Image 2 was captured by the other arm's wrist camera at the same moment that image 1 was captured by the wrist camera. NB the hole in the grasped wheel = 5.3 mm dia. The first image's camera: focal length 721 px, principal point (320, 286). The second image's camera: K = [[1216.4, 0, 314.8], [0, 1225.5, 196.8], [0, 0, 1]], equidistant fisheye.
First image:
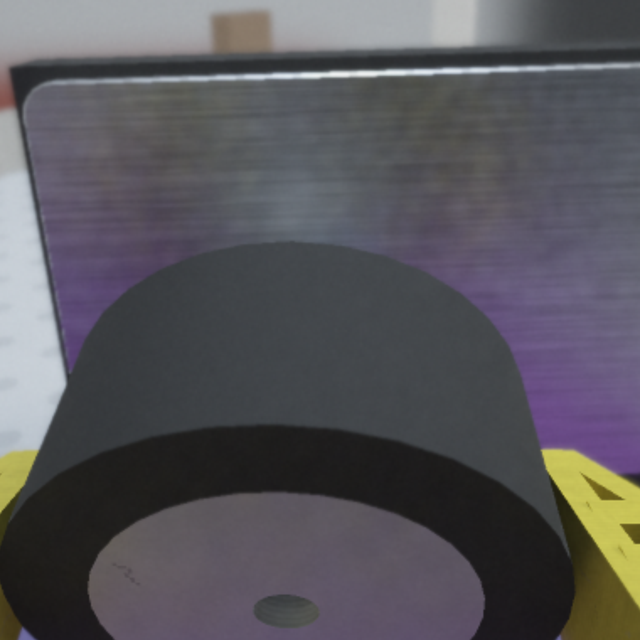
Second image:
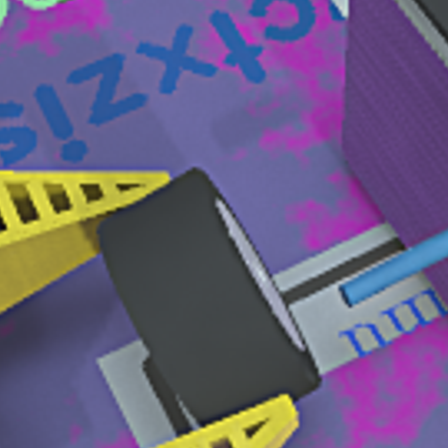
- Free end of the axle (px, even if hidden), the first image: (354, 426)
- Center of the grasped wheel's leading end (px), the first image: (298, 418)
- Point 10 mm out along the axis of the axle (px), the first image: (361, 476)
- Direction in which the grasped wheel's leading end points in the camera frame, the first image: [0.03, -0.62, 0.79]
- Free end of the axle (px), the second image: (344, 296)
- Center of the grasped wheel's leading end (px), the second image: (261, 275)
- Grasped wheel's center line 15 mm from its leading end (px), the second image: (187, 317)
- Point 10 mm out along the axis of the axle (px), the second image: (297, 321)
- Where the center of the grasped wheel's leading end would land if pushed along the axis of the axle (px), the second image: (327, 241)
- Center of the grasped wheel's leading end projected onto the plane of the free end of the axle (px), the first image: (297, 355)

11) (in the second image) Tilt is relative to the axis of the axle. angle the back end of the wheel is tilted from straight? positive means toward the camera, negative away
-16°

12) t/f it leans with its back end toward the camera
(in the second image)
false

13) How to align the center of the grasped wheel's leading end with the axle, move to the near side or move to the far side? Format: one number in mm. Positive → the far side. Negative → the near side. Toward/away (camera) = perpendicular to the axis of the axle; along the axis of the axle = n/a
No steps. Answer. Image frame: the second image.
7

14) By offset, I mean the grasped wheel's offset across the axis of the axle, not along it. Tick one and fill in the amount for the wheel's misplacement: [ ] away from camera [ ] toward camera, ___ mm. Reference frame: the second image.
Toward camera, 7 mm

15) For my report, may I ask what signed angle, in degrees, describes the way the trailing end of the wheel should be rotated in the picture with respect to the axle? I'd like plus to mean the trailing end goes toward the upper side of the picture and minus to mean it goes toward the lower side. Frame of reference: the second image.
+3°

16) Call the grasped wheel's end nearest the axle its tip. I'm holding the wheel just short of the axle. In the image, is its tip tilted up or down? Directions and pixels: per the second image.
Up
